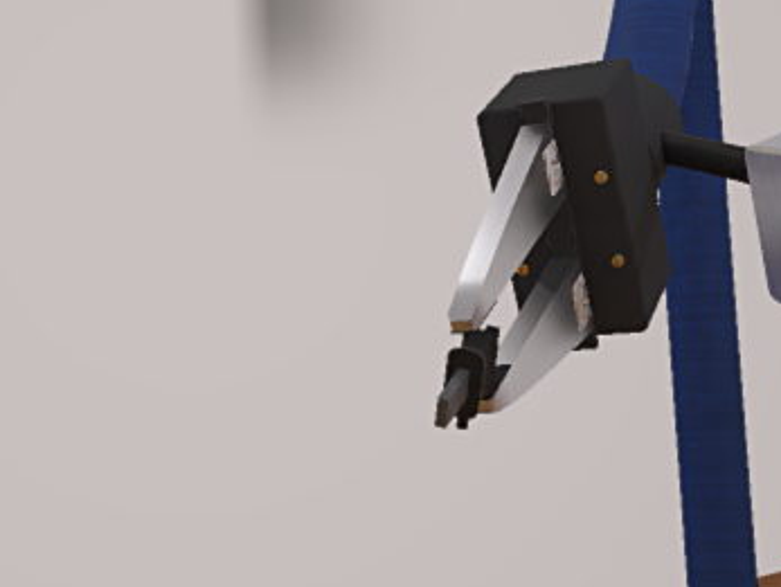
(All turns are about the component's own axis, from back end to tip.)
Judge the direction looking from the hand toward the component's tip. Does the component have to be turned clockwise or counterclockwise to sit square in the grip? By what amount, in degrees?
clockwise, 19°
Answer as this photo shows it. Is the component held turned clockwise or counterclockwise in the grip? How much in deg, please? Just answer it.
clockwise, 19°
